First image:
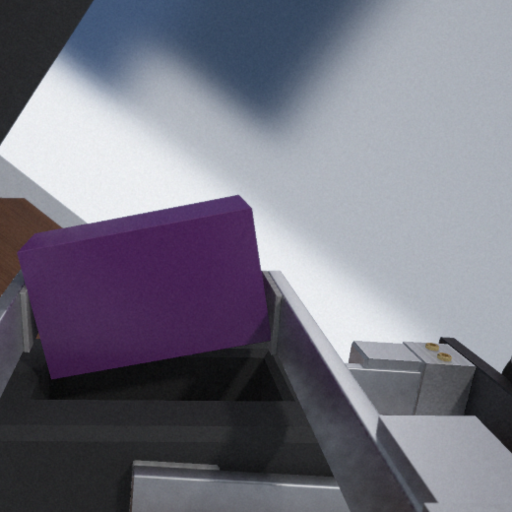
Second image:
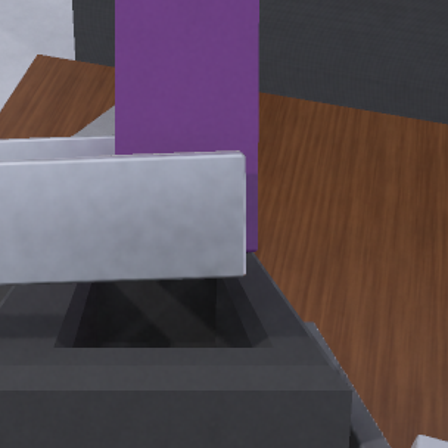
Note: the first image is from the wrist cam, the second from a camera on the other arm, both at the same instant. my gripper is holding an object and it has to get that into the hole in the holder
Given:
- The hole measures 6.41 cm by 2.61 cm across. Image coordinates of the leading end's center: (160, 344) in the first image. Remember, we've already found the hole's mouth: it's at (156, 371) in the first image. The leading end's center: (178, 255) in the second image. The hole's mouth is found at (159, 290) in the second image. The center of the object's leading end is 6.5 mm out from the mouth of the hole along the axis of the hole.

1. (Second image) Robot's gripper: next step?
Swing the object's back end 12° toward the viewer, pivoting on its leading end. Shift the object 3.3 mm to the left. Then push it straight in.
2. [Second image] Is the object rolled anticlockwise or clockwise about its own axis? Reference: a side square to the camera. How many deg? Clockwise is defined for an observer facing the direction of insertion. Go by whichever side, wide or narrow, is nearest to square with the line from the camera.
Anticlockwise, 2°
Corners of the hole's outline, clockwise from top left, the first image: (47, 349), (264, 351), (285, 397), (28, 395)
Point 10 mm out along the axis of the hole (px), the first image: (157, 337)
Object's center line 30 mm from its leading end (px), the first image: (138, 240)
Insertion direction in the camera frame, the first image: [-0.01, 0.96, 0.27]
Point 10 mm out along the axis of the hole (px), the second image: (159, 234)
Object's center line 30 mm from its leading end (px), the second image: (178, 81)
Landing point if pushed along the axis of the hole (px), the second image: (177, 291)
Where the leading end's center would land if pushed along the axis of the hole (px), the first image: (159, 366)
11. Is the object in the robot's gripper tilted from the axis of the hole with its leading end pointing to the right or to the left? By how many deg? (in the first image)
Right, 12°
